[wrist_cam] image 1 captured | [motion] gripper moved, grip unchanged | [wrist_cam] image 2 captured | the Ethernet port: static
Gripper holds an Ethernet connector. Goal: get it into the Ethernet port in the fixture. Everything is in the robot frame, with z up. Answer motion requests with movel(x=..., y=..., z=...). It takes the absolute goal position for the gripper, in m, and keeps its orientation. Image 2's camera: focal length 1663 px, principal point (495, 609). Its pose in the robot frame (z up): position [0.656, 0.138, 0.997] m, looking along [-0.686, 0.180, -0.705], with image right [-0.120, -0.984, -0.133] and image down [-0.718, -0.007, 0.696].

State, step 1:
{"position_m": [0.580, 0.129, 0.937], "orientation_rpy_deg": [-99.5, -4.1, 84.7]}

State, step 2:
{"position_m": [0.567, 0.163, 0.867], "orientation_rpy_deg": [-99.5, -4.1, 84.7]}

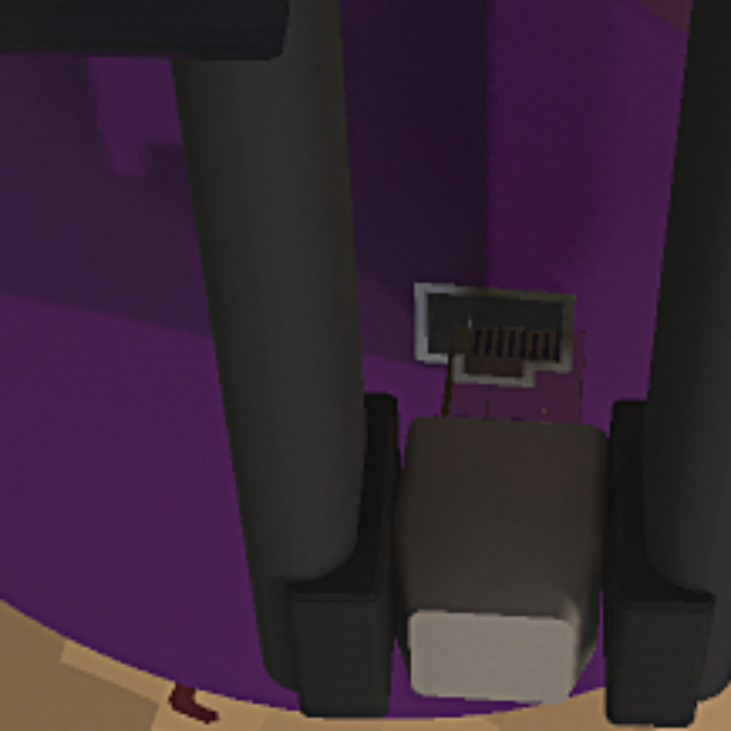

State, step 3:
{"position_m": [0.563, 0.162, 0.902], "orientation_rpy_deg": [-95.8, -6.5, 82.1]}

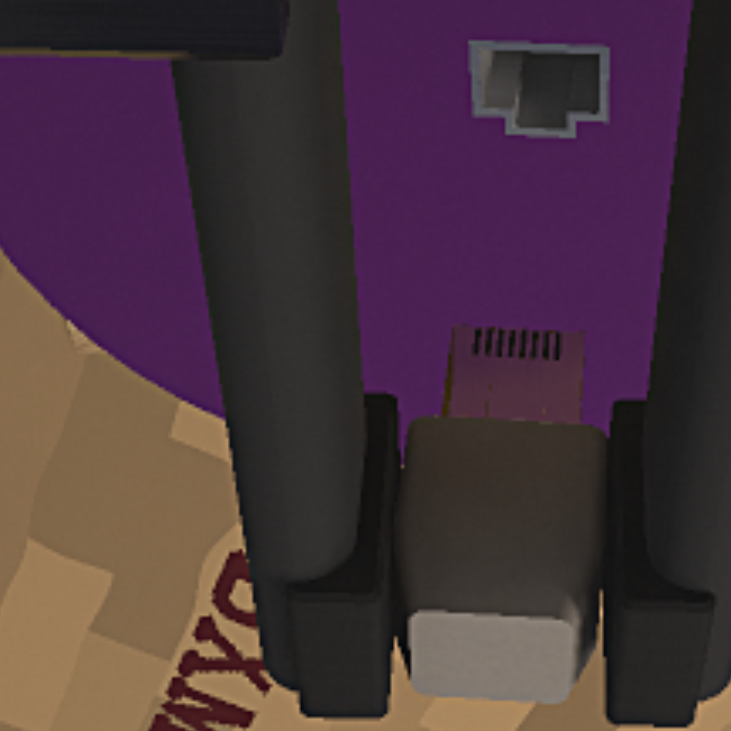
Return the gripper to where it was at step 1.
movel(x=0.580, y=0.129, z=0.937)
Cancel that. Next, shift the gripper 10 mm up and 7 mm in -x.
movel(x=0.556, y=0.162, z=0.912)
